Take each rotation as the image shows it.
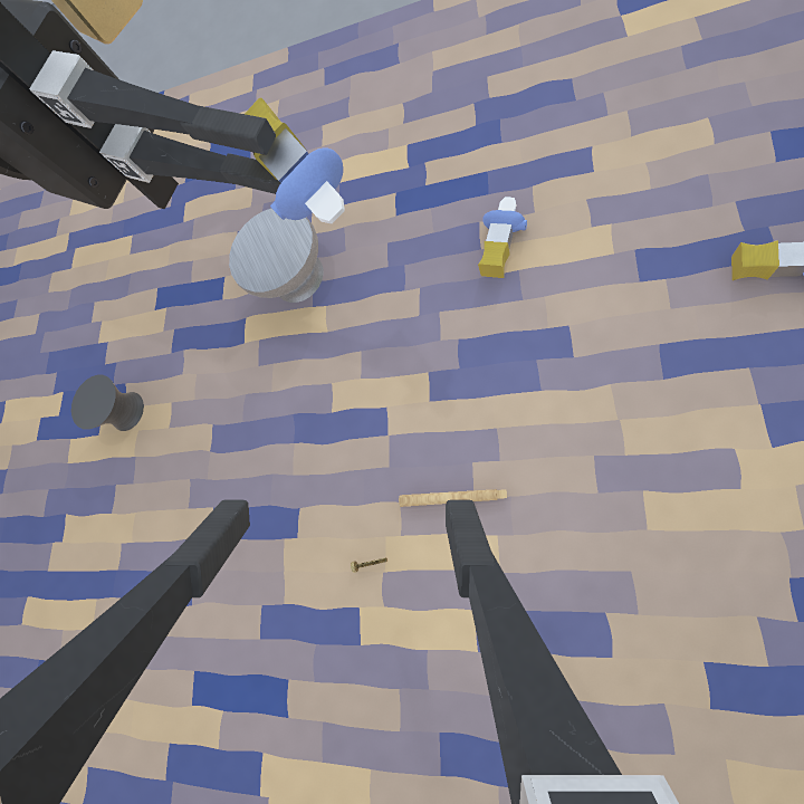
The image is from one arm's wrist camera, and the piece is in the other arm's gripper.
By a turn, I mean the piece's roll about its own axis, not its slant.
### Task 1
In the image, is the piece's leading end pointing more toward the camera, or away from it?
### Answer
toward
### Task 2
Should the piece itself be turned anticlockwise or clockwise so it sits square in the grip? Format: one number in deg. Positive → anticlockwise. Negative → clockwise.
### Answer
-8
